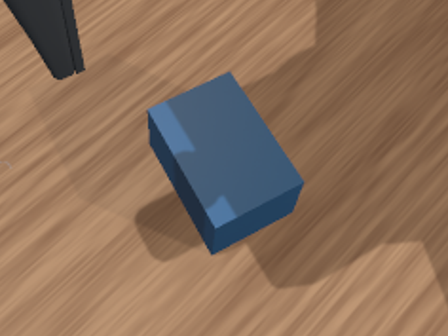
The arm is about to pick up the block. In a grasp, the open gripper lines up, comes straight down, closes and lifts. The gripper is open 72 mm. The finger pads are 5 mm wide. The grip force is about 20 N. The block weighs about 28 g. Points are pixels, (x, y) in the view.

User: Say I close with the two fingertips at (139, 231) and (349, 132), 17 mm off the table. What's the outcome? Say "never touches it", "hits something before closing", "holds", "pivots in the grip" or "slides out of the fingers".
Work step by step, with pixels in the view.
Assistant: Way in: clear.
The fingers overlap it by 7 mm from their tips.
Width at the pads: 29 mm
Once gripped, the pads press on it head-on.
Weight: about 28 g
Center of mass: (220, 161), 11 mm horizontally from the middle of where it's gripped
The pads can hold that.
Answer: holds
